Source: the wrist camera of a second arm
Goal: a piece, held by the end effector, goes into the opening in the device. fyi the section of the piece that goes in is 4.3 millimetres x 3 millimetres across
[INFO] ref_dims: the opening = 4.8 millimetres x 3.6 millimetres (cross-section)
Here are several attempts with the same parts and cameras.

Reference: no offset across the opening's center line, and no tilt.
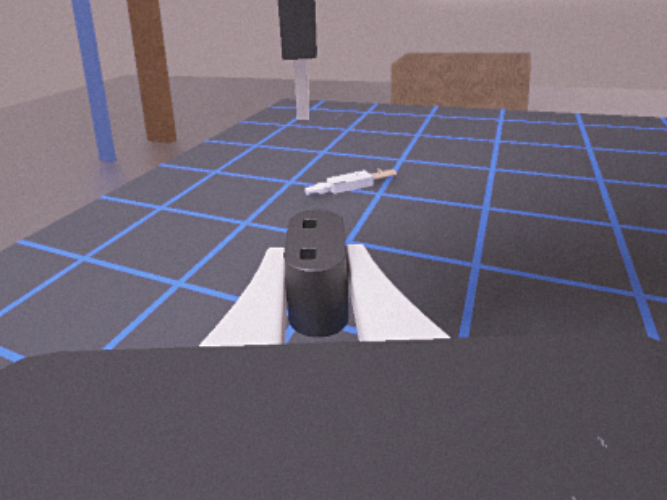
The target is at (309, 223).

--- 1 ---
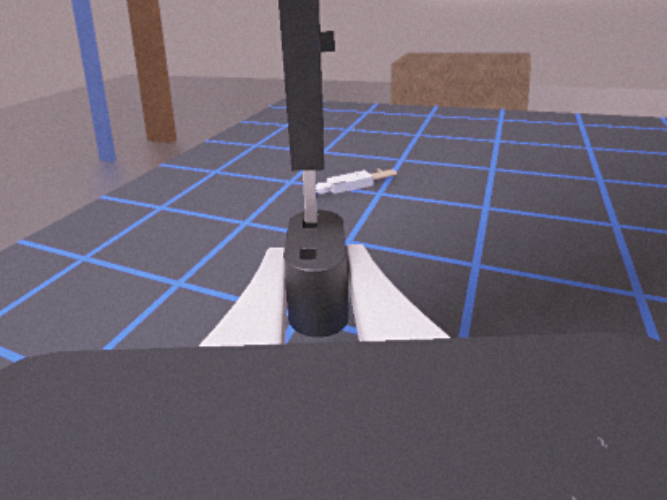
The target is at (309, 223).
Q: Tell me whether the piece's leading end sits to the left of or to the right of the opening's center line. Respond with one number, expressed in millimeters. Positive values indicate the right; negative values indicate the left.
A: 1
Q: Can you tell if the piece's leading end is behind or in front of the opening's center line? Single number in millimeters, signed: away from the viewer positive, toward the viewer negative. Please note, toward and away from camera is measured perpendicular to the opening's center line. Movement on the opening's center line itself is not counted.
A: -2

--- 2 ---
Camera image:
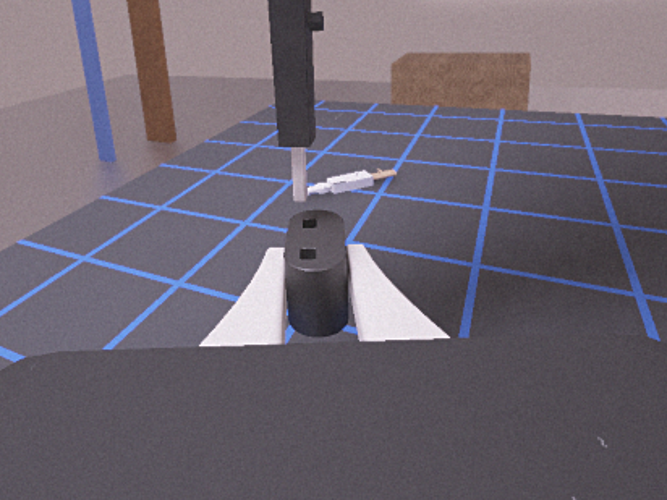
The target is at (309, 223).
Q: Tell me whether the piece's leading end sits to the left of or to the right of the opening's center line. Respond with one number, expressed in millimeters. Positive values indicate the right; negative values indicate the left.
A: -2
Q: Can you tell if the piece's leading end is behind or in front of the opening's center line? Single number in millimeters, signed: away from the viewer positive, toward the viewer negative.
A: 1

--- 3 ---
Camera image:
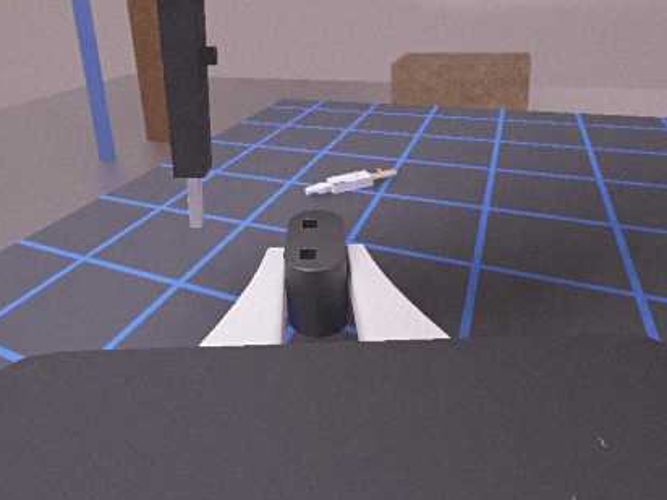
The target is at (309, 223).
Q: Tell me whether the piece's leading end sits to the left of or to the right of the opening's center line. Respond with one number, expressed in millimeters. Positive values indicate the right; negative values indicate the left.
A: -30
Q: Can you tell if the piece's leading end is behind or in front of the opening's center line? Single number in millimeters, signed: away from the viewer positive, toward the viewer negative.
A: 6

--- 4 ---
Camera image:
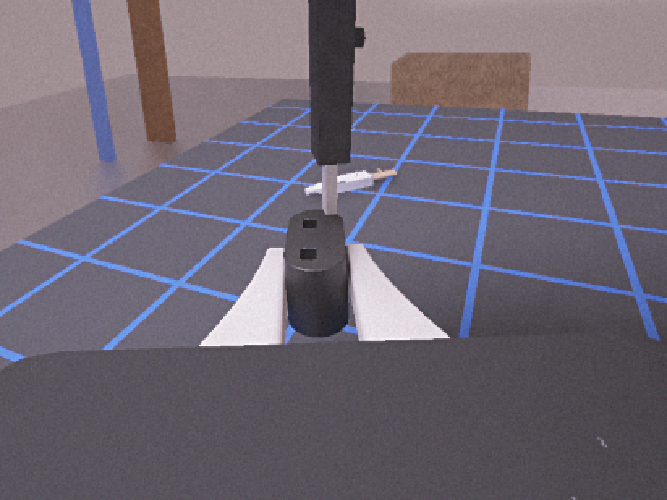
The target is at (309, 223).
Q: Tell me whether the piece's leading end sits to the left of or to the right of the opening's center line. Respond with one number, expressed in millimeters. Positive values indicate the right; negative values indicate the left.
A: 5
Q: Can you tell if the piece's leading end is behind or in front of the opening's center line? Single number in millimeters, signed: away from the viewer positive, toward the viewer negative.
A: 1

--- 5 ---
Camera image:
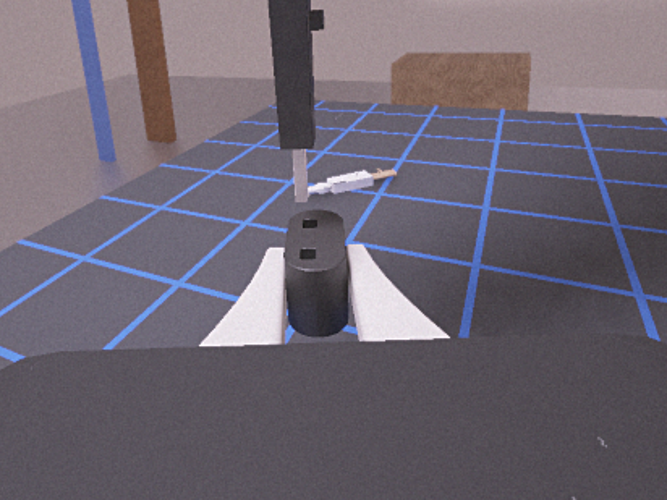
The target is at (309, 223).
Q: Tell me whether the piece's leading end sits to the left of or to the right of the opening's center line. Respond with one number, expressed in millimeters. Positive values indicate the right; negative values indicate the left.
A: -2
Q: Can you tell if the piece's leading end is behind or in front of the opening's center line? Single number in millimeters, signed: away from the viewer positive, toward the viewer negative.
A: 0
